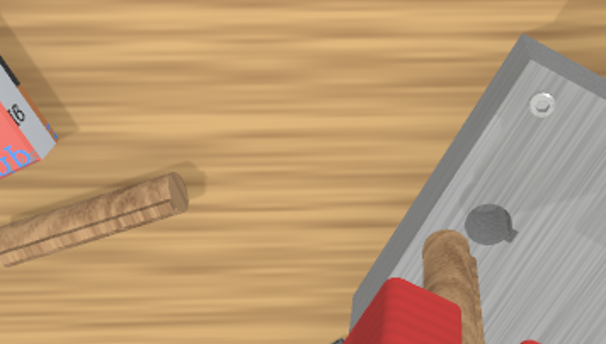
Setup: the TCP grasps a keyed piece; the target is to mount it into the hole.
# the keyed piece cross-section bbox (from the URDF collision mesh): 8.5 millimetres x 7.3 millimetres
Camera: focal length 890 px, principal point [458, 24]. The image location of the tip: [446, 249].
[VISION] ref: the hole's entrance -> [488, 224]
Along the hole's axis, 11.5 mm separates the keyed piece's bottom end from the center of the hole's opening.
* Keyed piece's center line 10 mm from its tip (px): [448, 289]
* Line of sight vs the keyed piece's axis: 34°
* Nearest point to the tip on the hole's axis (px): [494, 264]
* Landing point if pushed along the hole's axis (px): [444, 210]
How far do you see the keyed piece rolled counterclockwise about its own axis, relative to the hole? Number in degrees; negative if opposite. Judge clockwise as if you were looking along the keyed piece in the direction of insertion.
0
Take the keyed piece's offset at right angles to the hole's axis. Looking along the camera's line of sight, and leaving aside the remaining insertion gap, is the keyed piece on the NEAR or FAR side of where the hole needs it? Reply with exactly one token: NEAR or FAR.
NEAR
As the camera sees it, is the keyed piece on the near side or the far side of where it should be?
the near side
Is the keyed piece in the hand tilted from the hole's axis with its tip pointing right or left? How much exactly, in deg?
0°
